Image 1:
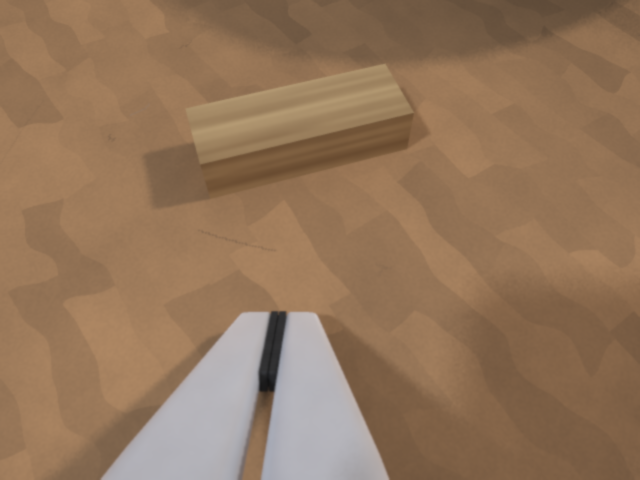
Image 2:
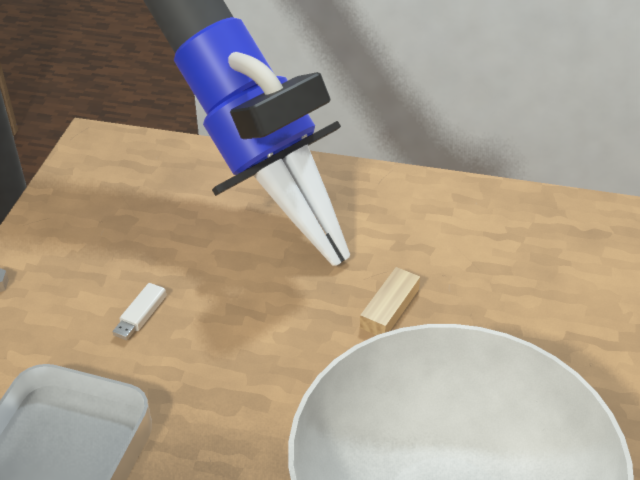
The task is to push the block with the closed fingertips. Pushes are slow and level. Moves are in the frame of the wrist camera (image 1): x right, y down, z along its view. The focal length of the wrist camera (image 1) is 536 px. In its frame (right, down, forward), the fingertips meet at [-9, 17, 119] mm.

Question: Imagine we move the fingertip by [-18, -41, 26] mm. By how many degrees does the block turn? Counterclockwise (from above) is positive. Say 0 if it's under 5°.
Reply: -17
